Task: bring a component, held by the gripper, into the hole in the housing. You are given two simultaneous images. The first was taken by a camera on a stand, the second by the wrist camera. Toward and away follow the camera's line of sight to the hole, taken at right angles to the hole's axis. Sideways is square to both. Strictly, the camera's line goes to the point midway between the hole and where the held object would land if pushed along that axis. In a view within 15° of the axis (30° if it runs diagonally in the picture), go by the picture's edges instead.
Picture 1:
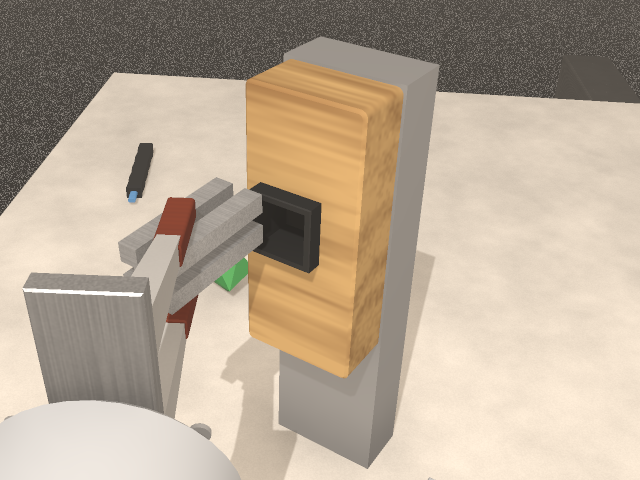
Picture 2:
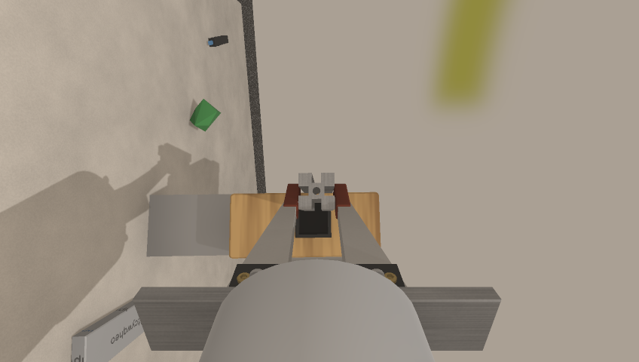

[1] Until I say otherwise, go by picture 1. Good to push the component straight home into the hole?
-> No. Tilt the component's rear end 3 degrees toward the camera, pivoting on its tip. Shift the component 14.3 mm down in the image and 8.6 mm toward the camera. Then slide it straight in.
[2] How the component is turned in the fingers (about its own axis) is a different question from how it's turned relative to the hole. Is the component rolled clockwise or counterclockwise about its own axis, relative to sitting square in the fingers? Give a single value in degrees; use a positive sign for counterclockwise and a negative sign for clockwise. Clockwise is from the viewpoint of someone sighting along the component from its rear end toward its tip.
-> 0
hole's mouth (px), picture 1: [278, 232]
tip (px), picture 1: [239, 209]
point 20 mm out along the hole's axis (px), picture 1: [244, 258]
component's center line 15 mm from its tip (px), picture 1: [212, 229]
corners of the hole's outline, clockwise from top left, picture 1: [254, 197], [304, 215], [302, 266], [254, 247]
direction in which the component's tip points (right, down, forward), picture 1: [0.55, -0.48, 0.69]
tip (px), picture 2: [318, 196]
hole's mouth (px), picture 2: [313, 219]
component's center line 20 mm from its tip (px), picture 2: [317, 194]
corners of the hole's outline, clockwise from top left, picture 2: [298, 205], [327, 204], [328, 234], [298, 234]
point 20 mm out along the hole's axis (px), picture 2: [313, 220]
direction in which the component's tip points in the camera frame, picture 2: [0.03, 0.13, 0.99]
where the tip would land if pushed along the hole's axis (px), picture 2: [318, 196]
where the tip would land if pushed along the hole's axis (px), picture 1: [241, 208]
